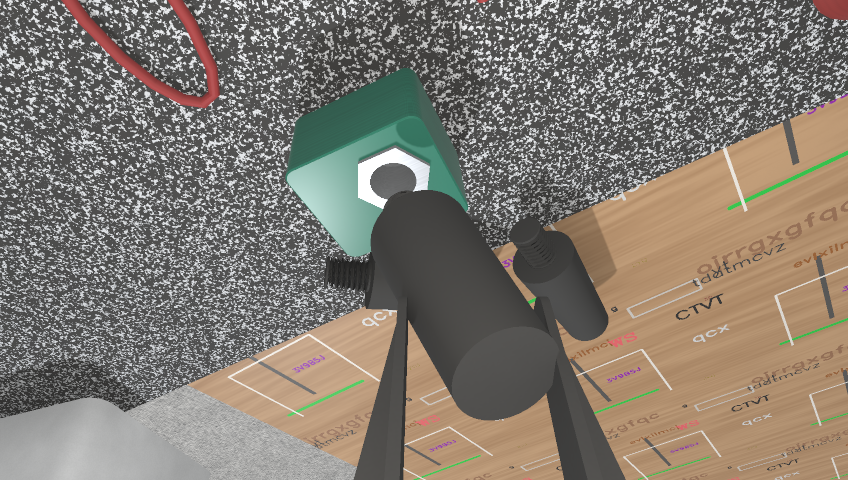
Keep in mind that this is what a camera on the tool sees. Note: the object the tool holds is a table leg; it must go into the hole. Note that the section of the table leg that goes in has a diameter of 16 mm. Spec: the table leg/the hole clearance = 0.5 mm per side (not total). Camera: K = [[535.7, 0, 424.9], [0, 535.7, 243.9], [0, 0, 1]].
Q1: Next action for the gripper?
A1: Tilt the table leg's rear end 12 degrees left and 16 degrees away from the camera, pivoting on its tip. Shift the table leg 3.2 mm left and 0.9 mm away from the camera. Then push it straight in.

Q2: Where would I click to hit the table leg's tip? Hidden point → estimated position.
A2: (404,211)

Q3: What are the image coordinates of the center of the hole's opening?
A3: (393,182)

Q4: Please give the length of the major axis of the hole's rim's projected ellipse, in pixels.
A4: 46 px

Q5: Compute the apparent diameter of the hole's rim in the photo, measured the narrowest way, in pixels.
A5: 37 px

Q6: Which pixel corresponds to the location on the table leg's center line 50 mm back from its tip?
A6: (450,285)

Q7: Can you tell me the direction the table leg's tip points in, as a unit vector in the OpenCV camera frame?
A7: [-0.28, -0.44, 0.86]

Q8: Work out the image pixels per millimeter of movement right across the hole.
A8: 2.7

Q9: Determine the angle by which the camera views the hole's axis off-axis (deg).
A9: 37 degrees

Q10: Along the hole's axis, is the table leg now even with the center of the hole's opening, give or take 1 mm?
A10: no

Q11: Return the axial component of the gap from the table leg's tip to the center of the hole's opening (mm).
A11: 18.0 mm

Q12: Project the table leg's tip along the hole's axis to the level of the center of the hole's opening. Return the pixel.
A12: (401,179)

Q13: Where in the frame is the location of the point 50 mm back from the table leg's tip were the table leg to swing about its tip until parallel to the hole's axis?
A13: (413,329)
